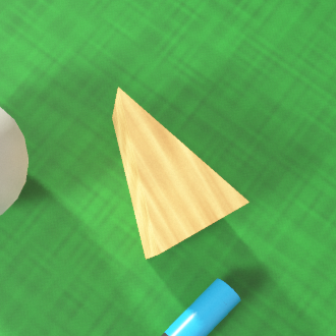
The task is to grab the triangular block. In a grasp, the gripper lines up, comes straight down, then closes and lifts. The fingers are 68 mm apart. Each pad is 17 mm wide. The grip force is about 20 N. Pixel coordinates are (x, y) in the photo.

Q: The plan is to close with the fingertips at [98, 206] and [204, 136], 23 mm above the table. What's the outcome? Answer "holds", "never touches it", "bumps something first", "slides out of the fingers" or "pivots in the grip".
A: holds
